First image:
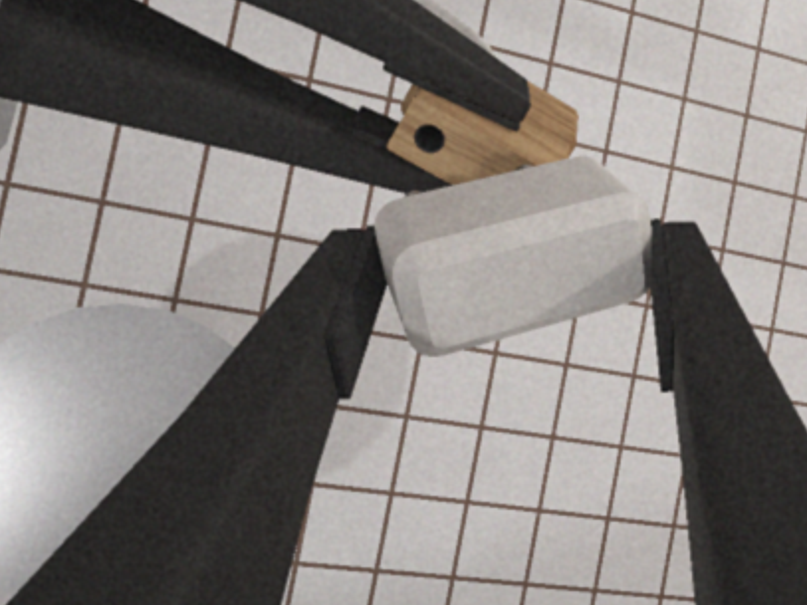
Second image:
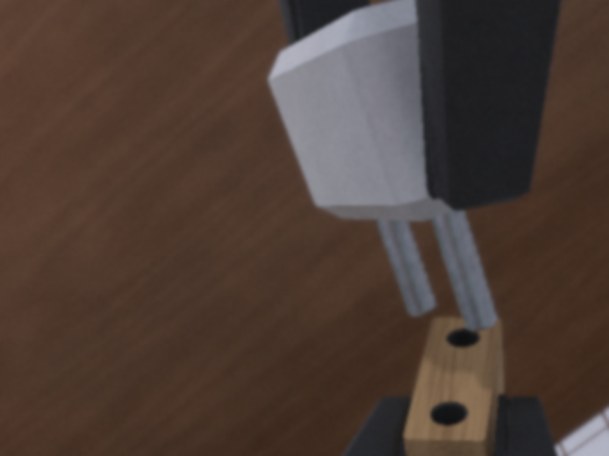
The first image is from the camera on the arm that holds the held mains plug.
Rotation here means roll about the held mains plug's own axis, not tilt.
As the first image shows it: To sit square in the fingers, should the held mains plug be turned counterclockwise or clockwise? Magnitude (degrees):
5.6° clockwise

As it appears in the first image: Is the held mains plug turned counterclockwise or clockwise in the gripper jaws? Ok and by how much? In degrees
5.6° counterclockwise
